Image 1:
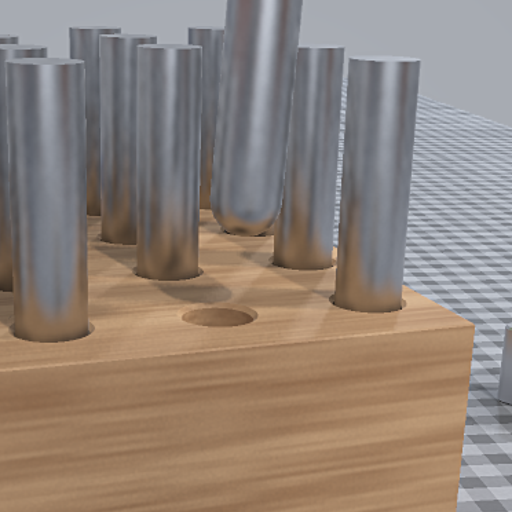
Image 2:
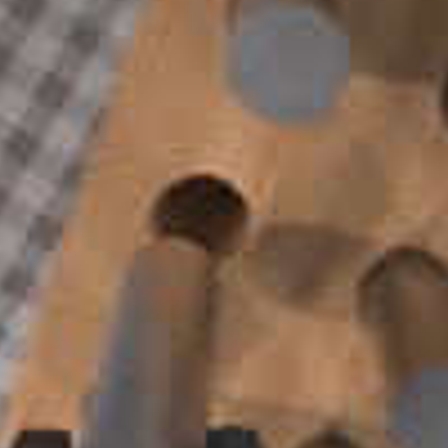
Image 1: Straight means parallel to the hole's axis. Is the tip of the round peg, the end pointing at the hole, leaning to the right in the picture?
No
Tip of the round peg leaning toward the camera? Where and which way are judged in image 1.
Yes
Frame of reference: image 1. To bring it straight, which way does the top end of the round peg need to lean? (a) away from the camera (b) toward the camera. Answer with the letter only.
b
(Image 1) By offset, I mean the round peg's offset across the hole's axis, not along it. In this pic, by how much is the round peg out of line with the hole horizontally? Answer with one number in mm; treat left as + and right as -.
-4.4 mm
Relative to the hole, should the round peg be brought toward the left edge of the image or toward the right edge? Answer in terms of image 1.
It should be brought toward the left edge.
